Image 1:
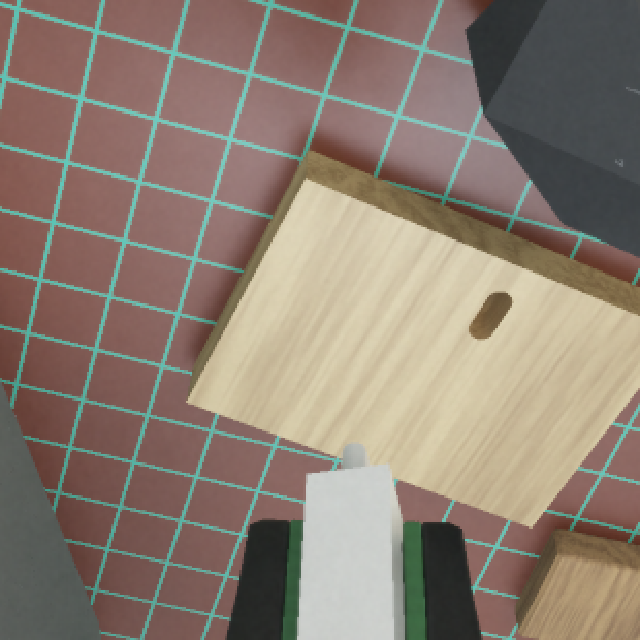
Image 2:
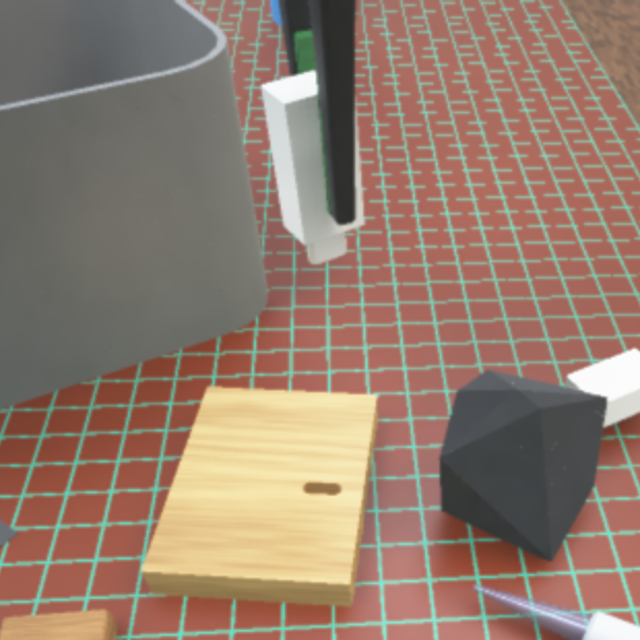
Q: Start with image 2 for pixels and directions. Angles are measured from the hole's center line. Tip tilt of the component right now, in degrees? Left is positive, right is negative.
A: -2°
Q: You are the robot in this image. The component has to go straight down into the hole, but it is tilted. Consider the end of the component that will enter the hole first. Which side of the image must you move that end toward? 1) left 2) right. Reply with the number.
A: 1
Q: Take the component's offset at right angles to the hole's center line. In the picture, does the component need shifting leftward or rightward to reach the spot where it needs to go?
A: It needs shifting leftward.
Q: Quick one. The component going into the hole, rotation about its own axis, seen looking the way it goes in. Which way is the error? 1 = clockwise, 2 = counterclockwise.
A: 2
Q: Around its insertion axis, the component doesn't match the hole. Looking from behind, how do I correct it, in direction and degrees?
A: Clockwise by 36°
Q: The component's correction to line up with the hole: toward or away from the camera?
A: Toward
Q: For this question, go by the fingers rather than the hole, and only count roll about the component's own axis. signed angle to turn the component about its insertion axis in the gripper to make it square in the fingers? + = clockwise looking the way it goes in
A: +11°
